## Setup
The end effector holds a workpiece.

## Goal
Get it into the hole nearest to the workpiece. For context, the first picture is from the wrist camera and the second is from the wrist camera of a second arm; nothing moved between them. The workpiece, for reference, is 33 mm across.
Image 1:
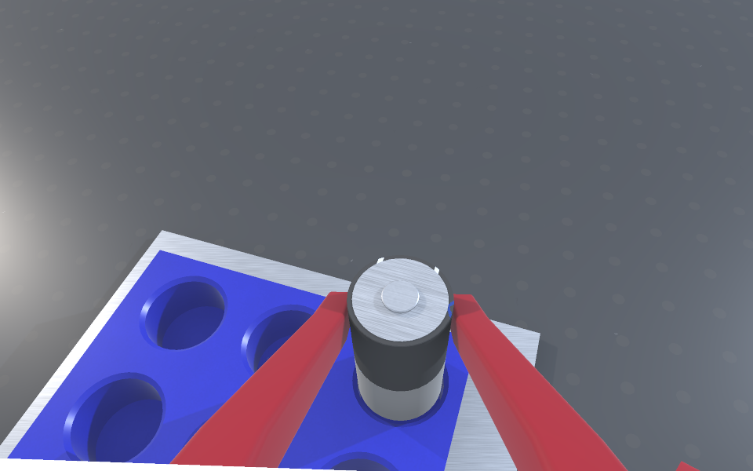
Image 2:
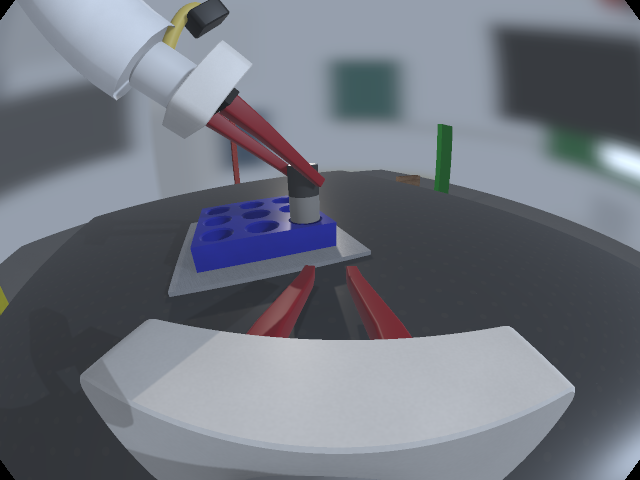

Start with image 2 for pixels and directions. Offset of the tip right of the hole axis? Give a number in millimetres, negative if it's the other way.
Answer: -0.4
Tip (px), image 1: (399, 379)
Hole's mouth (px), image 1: (400, 378)
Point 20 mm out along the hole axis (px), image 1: (400, 356)
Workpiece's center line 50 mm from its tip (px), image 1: (400, 315)
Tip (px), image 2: (305, 218)
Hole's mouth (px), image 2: (305, 219)
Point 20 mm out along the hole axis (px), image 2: (304, 201)
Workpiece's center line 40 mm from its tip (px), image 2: (303, 183)
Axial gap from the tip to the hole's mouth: 0.2 mm
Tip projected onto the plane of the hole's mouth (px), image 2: (305, 219)
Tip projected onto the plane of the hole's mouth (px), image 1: (399, 379)
